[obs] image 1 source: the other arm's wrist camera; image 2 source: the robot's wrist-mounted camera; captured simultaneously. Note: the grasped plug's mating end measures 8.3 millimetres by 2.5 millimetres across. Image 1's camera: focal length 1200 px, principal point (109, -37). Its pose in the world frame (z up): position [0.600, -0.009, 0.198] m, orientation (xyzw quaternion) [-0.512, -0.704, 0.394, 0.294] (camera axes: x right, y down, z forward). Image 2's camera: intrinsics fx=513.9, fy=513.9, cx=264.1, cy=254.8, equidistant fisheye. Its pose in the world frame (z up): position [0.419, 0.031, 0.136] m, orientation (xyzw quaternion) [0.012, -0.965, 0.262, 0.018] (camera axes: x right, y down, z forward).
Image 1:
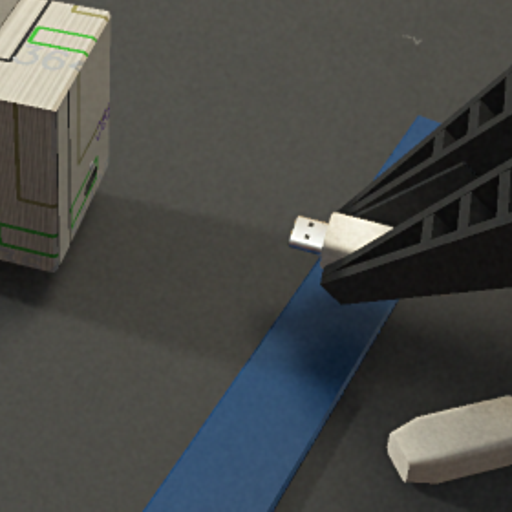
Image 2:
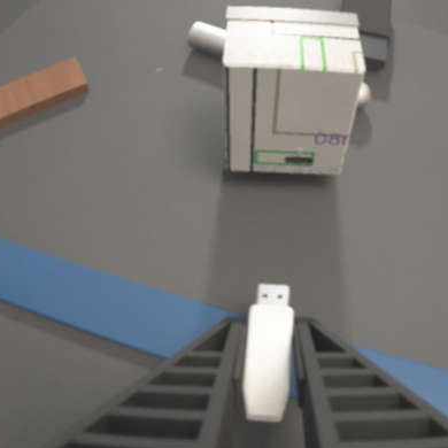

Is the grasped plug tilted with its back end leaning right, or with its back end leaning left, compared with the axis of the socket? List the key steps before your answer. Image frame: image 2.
Tip at (273, 286)
30 mm back along its center line: (264, 404)
If it were straight, that would be at (272, 405)
The difference has a component of 7.6 px left
At about 4.46 px/mm, that's 7.6 / 4.46 = 1.7 mm
Its back end leans asin(1.7 / 30) = 3° that way, so its tip points right
So: Left
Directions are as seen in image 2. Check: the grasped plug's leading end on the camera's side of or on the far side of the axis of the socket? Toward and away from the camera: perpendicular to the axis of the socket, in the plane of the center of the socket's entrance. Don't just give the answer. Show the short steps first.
Image 2: tip at (273, 286), socket at (298, 160)
Image 1: tip at (292, 230), socket at (90, 181)
Let g be the gap along the axis, d the offset away from image 2's camera, and s the offset to the right in image 2
s ≈ -7.3 mm
In image 2 it looks 30.7 mm out along the axis: 0.76 g + 0.65 d + 0.02 s = 30.7
In image 1 it looks 0.9 mm across the axis (down is positive): 0.67 d - 0.74 s = 0.9
Solving: g = 46.3 mm, d = -6.7 mm
So: Camera's side
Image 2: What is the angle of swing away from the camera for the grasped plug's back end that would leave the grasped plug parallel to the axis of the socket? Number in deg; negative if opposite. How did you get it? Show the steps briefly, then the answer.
If it were straight, the grasped plug would be seen about 63° from end-on
It's seen about 63° from end-on
Its back end leans 63 - 63 = 0°
So: 0
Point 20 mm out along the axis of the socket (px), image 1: (176, 200)
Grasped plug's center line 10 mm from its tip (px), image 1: (340, 243)
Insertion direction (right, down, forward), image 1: [-0.95, -0.17, 0.25]
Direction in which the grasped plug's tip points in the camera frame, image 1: [-0.93, -0.19, 0.30]
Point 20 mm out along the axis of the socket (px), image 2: (300, 213)
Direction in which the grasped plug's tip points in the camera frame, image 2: [0.07, -0.86, 0.51]
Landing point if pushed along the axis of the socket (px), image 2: (274, 146)
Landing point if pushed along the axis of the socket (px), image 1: (79, 183)
